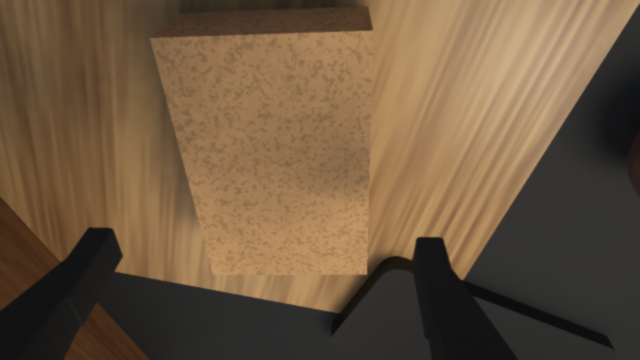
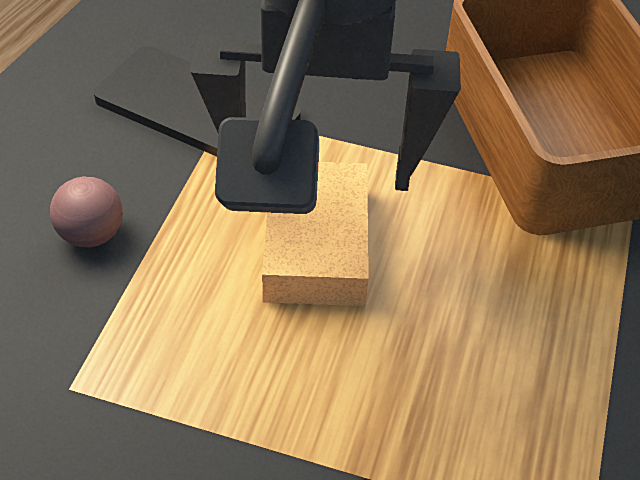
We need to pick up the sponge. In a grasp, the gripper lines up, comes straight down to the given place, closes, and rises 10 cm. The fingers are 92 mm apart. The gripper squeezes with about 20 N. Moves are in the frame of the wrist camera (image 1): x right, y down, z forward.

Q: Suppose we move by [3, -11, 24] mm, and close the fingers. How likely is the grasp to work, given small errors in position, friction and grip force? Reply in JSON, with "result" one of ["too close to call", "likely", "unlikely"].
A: {"result": "too close to call"}
